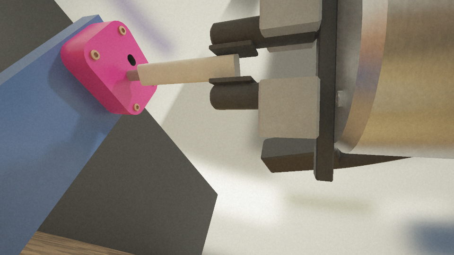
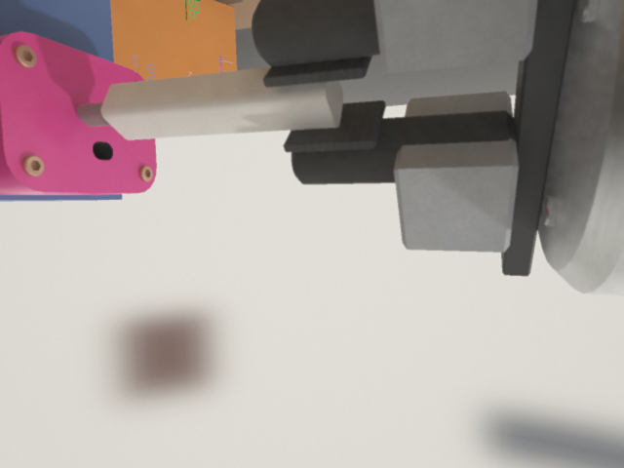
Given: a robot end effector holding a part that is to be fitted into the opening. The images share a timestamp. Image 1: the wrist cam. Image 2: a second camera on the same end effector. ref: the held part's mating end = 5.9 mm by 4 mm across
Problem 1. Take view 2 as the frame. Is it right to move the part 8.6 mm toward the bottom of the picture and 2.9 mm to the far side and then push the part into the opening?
Not yet. Twist the part 29° counterclockwise, as seen from its back end. Then make that move, and slide it straight in.
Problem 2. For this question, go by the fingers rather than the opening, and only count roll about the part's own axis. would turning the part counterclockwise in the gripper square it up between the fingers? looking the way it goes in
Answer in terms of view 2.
no
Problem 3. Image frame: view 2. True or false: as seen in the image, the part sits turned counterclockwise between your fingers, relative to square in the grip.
True
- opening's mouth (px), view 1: (131, 60)
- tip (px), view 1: (129, 75)
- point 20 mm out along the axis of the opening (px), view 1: (162, 58)
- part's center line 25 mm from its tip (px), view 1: (168, 72)
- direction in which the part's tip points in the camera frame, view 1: [-0.95, -0.02, 0.32]
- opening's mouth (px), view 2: (103, 150)
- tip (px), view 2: (86, 115)
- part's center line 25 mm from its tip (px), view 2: (175, 108)
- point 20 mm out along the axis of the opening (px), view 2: (168, 144)
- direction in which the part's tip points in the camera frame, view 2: [-0.95, -0.02, 0.32]
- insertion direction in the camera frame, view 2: [-0.93, 0.00, 0.36]
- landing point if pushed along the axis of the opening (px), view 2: (85, 115)
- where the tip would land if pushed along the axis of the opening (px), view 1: (129, 75)
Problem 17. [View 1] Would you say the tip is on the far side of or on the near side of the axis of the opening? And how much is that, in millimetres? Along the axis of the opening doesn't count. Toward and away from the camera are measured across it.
near side, 3.9 mm
